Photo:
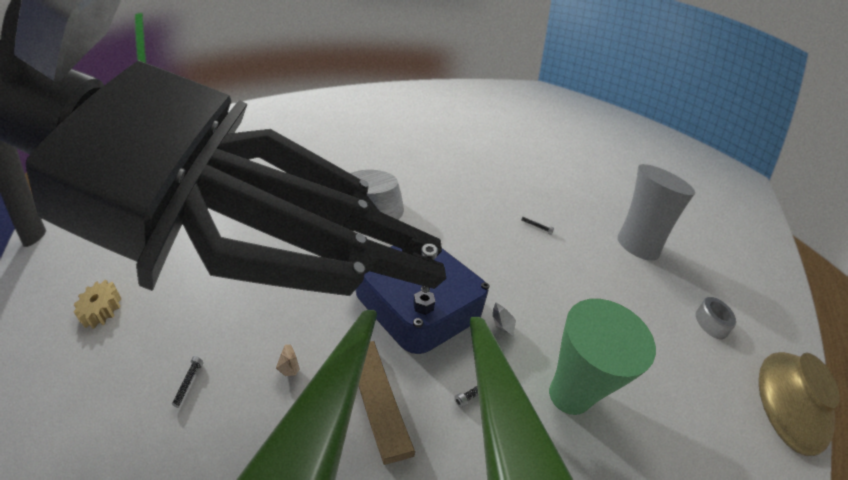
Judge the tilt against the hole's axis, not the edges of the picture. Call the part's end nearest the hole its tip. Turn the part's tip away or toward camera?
toward
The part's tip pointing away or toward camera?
away
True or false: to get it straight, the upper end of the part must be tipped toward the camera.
False
